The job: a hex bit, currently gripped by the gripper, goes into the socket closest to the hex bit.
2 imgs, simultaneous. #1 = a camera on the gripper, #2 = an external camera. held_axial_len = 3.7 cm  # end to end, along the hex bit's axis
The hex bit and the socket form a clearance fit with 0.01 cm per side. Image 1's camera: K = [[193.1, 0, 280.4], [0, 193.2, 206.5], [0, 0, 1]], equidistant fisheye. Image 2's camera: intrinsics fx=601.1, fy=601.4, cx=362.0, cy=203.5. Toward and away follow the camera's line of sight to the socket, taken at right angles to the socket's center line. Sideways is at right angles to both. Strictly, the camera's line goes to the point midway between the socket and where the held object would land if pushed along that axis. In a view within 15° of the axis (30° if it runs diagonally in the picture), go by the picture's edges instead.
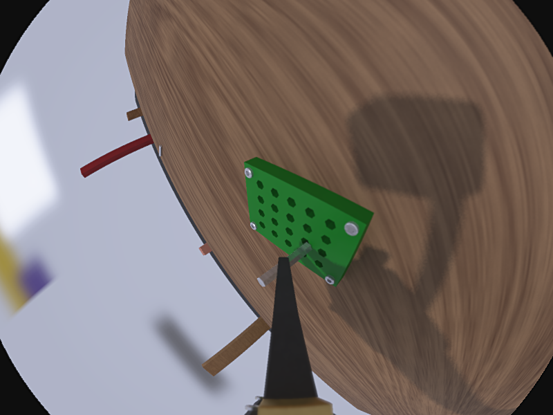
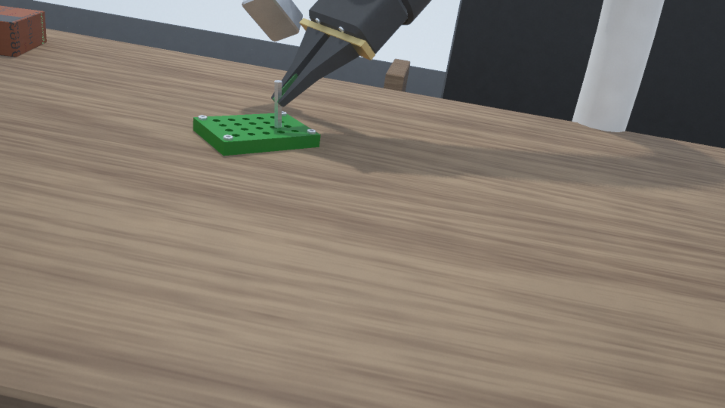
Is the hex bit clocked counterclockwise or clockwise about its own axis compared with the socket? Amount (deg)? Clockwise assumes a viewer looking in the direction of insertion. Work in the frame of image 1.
Can't tell exactly from this view: somewhere between 22° clockwise and 17° counterclockwise. I'd look again from closer, or from another side.
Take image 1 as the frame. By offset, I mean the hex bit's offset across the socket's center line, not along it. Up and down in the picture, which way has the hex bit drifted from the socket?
Down
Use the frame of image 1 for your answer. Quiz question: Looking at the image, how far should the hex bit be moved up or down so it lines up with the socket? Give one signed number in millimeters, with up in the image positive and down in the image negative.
+3.3 mm
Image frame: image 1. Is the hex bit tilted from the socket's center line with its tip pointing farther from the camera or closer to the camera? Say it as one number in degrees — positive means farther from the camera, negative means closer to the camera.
0
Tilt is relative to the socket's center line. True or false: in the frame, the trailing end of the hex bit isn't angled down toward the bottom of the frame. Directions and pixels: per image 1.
True
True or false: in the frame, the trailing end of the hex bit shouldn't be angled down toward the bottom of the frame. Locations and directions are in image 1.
False
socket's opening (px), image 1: (305, 241)
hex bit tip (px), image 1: (308, 246)
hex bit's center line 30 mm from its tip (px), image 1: (271, 275)
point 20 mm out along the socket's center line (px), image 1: (283, 262)
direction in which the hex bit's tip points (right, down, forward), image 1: [0.73, -0.41, 0.55]
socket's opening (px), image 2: (273, 127)
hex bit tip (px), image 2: (277, 127)
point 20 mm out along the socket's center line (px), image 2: (275, 102)
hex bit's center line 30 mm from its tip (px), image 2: (278, 90)
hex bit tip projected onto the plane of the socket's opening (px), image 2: (277, 127)
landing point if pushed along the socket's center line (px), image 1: (308, 245)
